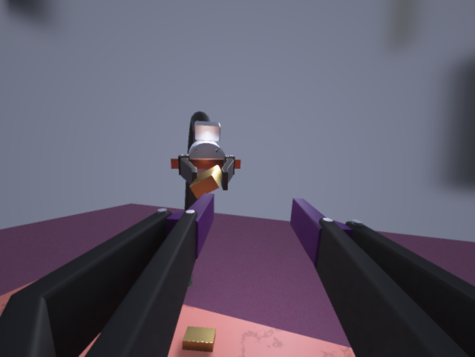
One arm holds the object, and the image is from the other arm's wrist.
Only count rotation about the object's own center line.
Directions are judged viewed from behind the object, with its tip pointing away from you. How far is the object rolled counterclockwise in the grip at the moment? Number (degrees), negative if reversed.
-29
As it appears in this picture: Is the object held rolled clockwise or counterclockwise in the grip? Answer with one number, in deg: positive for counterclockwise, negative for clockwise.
29
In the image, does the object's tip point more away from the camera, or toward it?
toward
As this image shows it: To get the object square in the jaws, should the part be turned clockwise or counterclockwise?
clockwise
